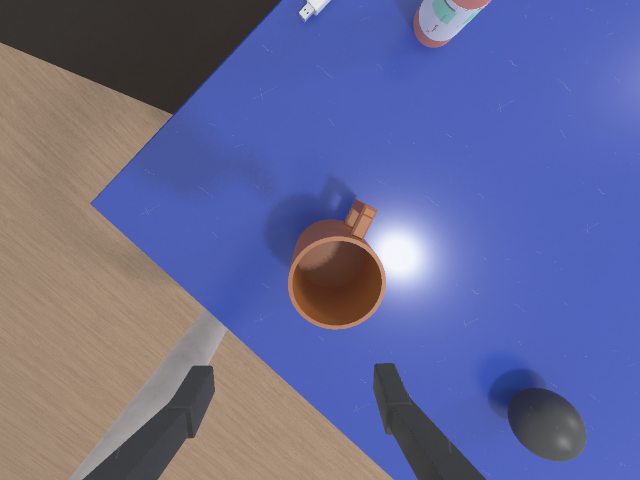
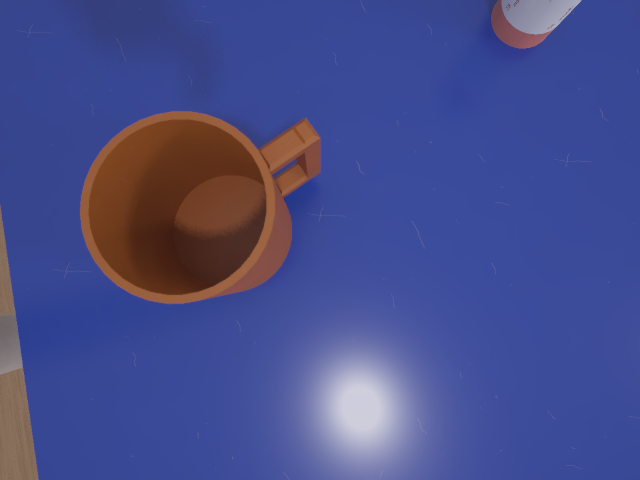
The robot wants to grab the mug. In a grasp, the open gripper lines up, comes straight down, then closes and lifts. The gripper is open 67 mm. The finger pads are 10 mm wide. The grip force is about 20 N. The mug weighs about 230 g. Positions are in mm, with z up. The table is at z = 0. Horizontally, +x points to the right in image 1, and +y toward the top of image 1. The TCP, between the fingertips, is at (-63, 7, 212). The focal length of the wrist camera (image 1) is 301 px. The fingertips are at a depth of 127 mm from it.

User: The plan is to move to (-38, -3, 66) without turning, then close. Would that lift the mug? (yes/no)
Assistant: no

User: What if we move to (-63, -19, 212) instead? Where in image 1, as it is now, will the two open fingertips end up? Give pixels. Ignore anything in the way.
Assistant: (218, 429) and (371, 426)

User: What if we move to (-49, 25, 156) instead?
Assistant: (266, 288) and (379, 288)

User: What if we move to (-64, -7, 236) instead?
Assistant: (194, 459) and (383, 455)

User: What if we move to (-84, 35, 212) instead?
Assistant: (156, 318) and (324, 316)

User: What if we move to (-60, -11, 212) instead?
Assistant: (225, 414) and (379, 411)

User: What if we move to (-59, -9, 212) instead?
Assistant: (226, 410) and (380, 408)

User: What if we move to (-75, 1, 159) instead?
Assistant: (223, 328) and (336, 327)

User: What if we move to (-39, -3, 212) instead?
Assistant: (272, 398) and (427, 396)
